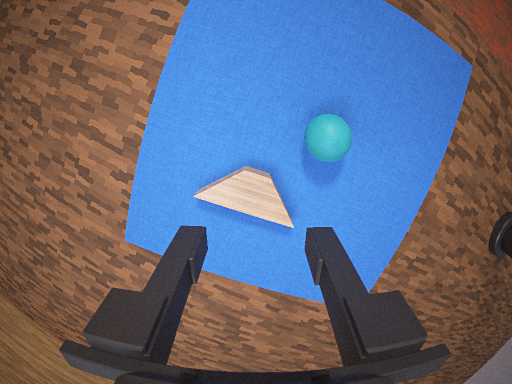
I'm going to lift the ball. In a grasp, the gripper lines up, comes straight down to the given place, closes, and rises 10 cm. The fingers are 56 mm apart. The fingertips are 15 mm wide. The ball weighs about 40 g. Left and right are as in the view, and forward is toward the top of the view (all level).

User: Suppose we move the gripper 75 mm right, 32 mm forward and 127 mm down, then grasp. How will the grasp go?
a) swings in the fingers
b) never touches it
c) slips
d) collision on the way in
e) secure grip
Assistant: e

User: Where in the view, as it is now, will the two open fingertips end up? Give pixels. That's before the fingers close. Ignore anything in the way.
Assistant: (303, 147) and (354, 149)

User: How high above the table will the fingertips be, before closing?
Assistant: 30 mm

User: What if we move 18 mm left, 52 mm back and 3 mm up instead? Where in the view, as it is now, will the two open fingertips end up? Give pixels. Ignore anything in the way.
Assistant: (187, 305) and (271, 308)

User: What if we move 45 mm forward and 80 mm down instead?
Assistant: (222, 139) and (291, 140)

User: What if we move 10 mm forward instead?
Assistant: (205, 222) and (306, 223)

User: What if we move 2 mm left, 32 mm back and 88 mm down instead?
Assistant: (224, 221) and (284, 222)

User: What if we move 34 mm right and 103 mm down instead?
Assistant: (263, 184) and (321, 185)

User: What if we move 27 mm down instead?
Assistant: (214, 218) and (298, 218)

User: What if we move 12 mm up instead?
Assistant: (203, 249) and (309, 250)

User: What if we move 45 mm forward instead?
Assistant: (201, 159) and (311, 160)
